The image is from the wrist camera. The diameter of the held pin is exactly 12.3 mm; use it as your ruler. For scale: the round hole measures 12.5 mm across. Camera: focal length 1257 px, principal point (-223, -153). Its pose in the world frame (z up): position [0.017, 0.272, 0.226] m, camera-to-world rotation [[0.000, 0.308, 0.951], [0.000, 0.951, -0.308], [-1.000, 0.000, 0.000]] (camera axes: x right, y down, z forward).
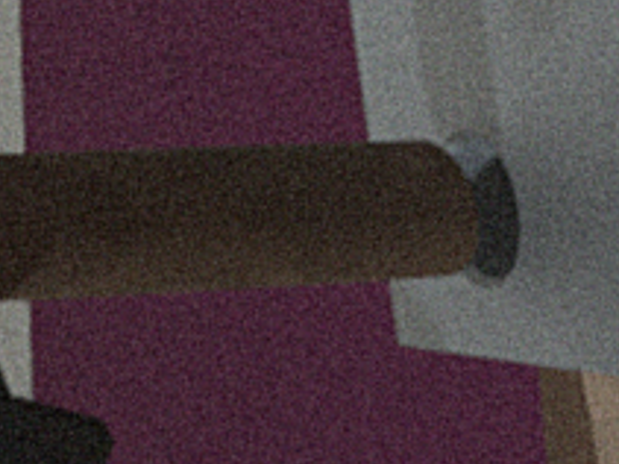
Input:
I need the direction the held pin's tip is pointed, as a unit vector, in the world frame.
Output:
[0.18, -0.04, -0.98]
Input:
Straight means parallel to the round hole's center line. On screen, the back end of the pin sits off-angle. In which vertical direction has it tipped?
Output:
Down
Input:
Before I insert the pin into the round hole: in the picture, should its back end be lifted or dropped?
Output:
Lifted
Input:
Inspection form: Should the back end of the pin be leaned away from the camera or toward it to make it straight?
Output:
The back end should be leaned 10° away from the camera.
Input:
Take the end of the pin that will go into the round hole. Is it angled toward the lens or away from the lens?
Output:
Away from the lens
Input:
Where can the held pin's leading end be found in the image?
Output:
(430, 207)
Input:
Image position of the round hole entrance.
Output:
(474, 207)
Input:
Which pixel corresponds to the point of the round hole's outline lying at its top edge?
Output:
(464, 138)
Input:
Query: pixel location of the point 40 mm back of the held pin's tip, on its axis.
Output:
(20, 225)
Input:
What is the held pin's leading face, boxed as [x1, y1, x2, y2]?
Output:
[386, 139, 478, 276]
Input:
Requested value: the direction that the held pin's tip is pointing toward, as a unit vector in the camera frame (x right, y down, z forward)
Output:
[0.98, 0.01, 0.18]
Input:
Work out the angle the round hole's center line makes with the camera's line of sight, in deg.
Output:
62 degrees
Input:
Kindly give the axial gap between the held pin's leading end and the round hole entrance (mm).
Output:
4.1 mm
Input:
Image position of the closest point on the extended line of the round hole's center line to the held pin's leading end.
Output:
(430, 207)
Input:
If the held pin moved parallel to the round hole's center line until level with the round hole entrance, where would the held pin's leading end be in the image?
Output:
(474, 207)
